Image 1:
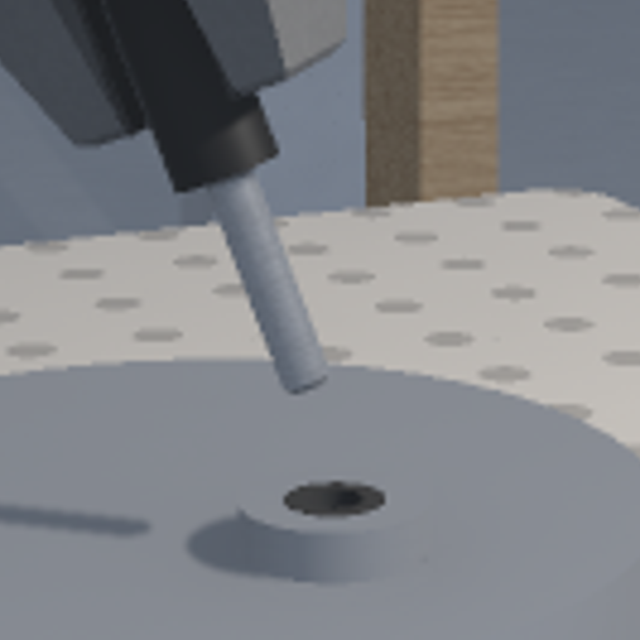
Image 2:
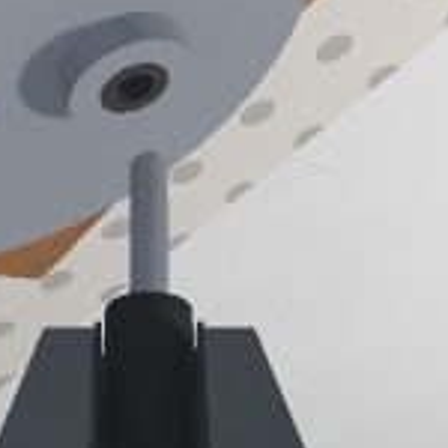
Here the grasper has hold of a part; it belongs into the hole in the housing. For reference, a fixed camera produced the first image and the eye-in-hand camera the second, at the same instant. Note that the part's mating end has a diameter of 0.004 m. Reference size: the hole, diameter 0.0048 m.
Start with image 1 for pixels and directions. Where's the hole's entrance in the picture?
(334,499)
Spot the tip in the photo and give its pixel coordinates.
(309,387)
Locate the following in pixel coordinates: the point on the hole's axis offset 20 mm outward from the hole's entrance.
(331,255)
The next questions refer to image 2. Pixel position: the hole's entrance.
(134,88)
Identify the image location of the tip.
(149,159)
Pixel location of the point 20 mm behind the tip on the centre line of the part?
(149,329)
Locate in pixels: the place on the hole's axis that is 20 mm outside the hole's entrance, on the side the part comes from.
(201,231)
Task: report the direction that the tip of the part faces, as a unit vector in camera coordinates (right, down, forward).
[0.00, -0.84, 0.55]
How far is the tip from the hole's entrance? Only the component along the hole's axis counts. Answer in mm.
9 mm
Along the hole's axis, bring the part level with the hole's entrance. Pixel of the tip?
(119,95)
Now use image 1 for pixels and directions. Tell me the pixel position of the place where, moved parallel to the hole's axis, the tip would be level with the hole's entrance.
(311,499)
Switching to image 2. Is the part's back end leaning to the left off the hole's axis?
yes
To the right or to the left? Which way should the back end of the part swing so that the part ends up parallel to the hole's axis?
right
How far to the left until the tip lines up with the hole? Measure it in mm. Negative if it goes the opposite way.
-2
